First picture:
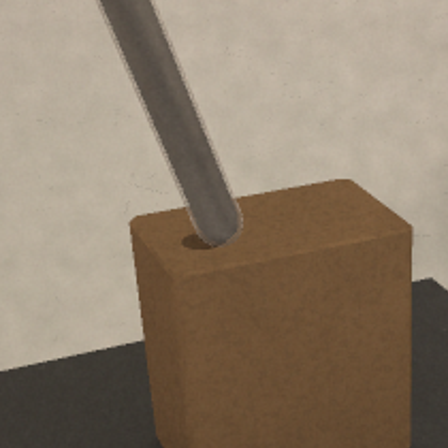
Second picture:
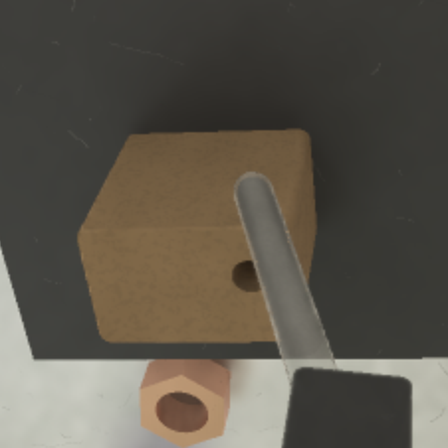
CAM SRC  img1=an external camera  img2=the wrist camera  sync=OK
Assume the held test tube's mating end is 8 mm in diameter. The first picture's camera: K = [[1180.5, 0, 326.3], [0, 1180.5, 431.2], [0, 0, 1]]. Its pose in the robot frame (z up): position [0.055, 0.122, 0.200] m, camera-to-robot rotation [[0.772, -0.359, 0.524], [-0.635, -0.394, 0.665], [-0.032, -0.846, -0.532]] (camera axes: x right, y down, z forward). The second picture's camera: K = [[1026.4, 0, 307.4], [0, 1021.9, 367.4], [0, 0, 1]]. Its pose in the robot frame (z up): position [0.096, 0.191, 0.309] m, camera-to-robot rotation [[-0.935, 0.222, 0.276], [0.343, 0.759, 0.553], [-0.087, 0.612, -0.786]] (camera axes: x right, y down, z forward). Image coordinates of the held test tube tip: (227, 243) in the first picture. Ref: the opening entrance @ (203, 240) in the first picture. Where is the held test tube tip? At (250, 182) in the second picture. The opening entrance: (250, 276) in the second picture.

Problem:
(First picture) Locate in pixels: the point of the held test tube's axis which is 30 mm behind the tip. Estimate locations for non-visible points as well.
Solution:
(155, 72)

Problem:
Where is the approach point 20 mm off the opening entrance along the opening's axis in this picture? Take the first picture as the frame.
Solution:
(194, 139)

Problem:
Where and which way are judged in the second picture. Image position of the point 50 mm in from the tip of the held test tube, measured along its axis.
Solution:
(298, 330)

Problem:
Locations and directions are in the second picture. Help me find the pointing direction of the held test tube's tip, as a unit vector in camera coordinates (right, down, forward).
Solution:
[-0.20, -0.63, 0.75]

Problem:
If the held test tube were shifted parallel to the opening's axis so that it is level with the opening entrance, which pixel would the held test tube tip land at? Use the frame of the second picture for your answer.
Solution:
(257, 156)

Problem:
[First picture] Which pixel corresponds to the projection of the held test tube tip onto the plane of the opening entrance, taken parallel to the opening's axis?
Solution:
(233, 308)

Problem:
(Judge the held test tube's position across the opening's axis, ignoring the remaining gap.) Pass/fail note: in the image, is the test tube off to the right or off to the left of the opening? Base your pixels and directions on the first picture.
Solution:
Off to the right

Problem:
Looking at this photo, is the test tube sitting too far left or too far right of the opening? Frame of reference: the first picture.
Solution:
It's sitting too far right.

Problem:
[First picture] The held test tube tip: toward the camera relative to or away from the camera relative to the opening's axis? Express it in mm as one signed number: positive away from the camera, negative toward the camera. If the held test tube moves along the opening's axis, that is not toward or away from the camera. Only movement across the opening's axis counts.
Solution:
-30.6

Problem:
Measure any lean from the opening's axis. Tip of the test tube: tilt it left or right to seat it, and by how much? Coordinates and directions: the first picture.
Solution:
Left by 16.9°

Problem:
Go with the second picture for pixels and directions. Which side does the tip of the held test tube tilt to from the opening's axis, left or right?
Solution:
Left

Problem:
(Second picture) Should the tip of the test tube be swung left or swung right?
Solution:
It should be swung right.
